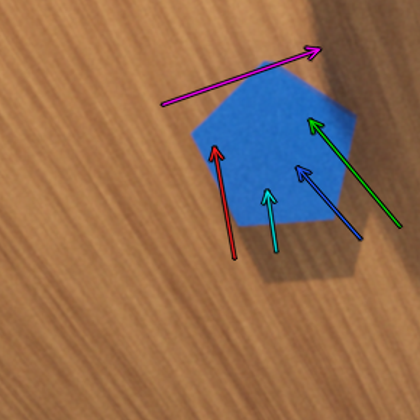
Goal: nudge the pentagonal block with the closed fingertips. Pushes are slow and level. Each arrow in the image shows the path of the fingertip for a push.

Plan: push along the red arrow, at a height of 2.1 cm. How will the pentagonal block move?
It slides, and turns clockwise by about 40° (seen from above).
